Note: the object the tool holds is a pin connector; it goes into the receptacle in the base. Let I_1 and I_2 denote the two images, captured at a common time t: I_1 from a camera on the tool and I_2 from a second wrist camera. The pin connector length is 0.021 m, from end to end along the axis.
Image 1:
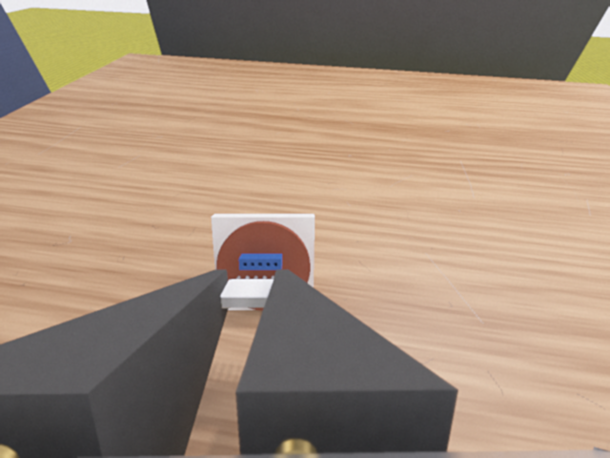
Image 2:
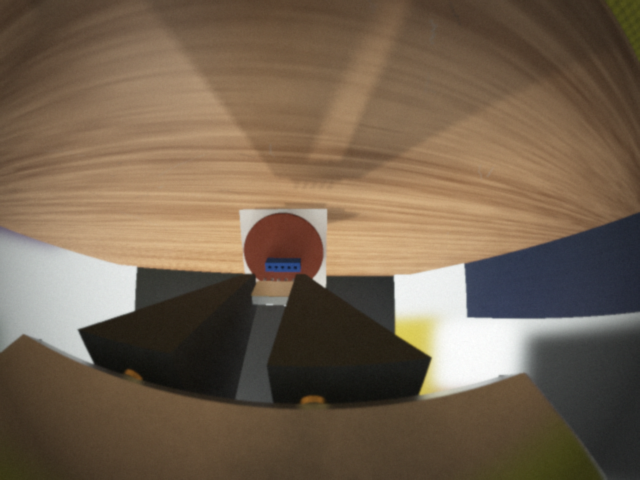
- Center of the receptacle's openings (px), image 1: [260, 264]
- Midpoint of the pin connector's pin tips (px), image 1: [256, 277]
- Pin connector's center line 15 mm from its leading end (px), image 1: [250, 294]
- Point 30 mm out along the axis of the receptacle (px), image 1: [249, 294]
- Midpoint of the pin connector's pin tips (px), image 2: [279, 279]
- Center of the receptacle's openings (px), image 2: [282, 267]
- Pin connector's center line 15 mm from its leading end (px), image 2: [274, 294]
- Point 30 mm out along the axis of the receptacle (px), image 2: [274, 294]
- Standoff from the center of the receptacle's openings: 14.5 mm
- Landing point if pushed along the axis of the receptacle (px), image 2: [282, 267]
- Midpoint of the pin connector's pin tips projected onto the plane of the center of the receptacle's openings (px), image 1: [260, 264]

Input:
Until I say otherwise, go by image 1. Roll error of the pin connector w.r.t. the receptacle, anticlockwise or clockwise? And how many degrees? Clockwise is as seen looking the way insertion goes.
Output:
0 deg
